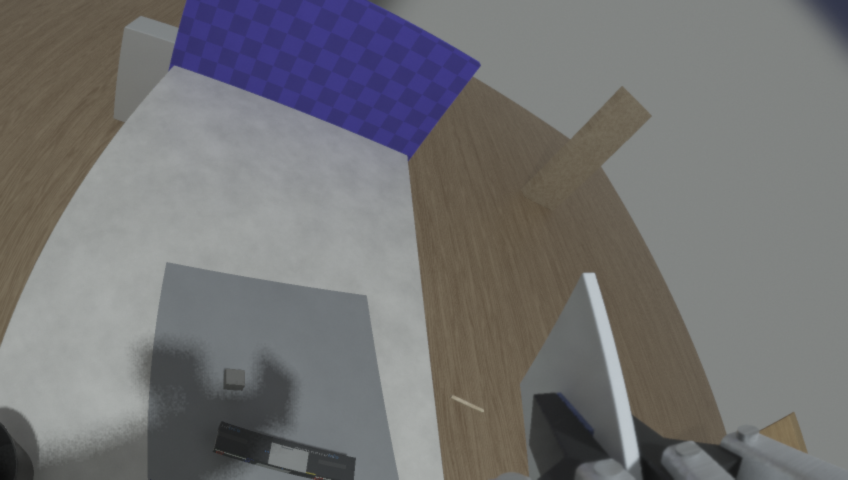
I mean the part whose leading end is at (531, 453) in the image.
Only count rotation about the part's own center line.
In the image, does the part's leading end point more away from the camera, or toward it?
away
